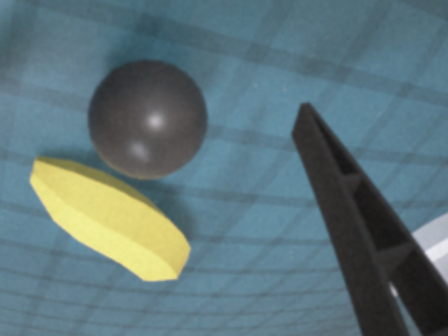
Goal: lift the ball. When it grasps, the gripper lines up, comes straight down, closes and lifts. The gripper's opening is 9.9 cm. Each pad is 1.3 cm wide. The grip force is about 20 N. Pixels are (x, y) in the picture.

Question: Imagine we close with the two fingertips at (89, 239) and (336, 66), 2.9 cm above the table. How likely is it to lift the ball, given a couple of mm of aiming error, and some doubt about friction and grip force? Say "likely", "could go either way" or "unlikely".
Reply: unlikely
